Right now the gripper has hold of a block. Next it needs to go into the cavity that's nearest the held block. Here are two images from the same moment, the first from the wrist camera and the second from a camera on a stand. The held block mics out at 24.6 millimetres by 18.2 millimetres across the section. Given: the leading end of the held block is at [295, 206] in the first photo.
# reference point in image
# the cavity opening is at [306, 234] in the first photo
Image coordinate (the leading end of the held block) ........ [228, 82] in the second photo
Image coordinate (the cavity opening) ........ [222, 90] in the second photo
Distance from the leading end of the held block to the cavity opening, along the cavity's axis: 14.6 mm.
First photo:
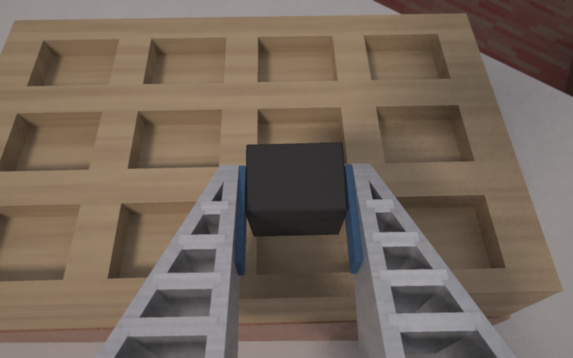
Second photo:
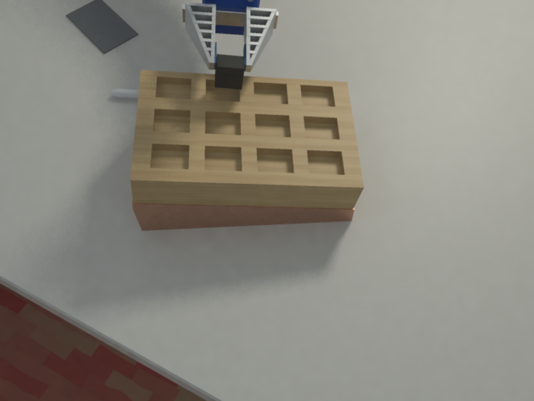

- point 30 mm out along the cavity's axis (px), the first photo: [311, 191]
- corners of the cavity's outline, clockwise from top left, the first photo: [256, 200], [351, 197], [360, 271], [256, 274]
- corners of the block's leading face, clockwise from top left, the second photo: [215, 75], [240, 77], [241, 89], [215, 87]
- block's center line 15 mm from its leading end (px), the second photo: [229, 69]
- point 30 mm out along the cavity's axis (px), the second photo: [224, 67]
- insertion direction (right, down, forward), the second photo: [-0.13, 0.52, 0.84]
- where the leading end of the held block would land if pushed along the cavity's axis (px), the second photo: [226, 93]
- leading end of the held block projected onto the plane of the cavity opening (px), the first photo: [294, 225]
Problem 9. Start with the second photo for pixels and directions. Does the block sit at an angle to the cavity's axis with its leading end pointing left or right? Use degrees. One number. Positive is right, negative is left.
-1
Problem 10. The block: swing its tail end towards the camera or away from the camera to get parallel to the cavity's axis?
towards
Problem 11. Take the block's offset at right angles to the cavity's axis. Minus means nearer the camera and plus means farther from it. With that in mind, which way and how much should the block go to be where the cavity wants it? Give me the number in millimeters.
+2.9 mm
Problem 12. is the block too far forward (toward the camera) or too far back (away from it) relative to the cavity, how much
too far forward, 2.9 mm
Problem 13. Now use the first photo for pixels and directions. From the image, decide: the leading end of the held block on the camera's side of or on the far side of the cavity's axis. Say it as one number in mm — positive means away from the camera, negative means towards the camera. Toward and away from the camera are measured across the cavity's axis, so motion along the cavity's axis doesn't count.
2.7
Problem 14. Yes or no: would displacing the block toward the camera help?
Yes
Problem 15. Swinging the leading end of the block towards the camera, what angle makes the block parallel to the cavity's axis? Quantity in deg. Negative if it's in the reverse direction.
8
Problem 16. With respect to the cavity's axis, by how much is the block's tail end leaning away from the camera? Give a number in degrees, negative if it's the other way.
-8
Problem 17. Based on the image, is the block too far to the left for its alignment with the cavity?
Yes
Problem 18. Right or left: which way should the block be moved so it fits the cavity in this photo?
right
